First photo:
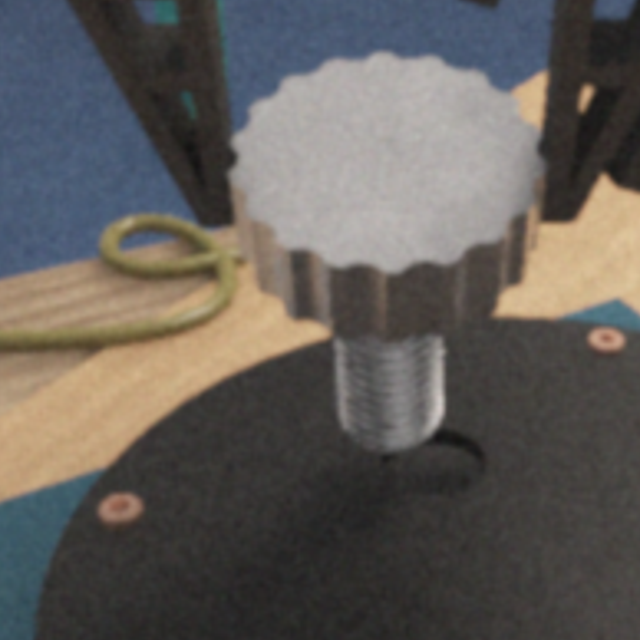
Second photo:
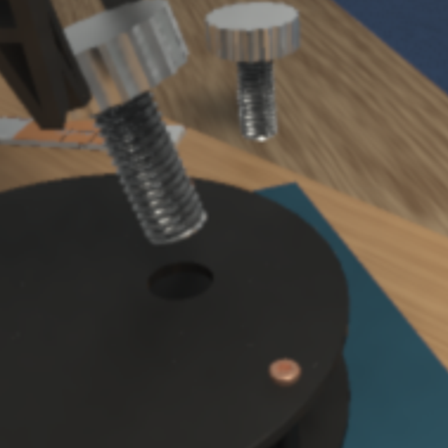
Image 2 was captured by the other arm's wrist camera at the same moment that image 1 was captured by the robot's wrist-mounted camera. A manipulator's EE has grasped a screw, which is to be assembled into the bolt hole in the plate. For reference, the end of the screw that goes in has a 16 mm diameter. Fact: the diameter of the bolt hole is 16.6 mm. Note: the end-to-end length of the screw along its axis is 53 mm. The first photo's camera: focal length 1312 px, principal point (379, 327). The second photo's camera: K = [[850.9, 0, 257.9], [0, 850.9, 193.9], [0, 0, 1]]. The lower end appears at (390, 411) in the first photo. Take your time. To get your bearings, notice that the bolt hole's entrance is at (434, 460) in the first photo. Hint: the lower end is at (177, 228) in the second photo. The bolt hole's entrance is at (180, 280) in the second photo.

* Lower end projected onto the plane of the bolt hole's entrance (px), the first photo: (391, 467)

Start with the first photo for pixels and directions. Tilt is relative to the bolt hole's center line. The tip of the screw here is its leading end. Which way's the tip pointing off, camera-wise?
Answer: Away from the camera.

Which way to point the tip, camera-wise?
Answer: Toward the camera.
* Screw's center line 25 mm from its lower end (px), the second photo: (137, 141)
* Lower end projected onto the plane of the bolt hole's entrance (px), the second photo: (182, 264)

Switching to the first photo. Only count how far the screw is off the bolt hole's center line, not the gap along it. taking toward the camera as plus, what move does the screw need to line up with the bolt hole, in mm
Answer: -2 mm

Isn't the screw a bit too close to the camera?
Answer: Yes
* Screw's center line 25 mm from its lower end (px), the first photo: (389, 304)
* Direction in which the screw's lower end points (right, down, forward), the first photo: [0.01, 0.64, 0.77]
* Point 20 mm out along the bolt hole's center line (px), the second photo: (172, 210)
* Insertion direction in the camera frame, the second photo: [0.05, 0.88, 0.48]

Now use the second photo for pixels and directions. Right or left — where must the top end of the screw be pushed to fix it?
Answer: It must be pushed to the right.
